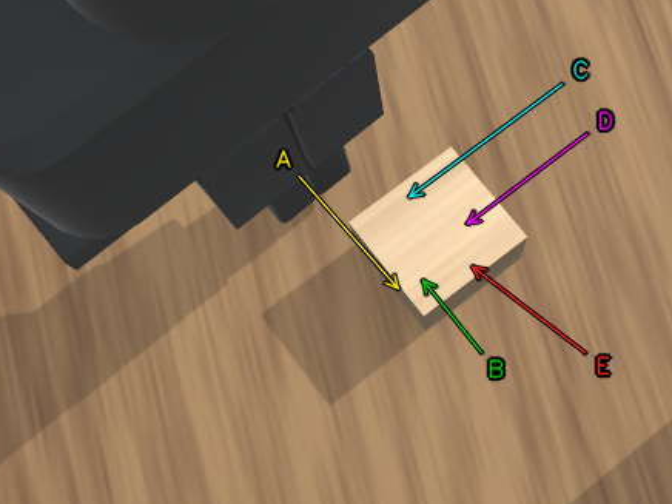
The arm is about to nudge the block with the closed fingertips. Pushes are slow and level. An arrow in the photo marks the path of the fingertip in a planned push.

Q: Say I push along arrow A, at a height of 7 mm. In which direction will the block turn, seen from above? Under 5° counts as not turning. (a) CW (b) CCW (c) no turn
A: b
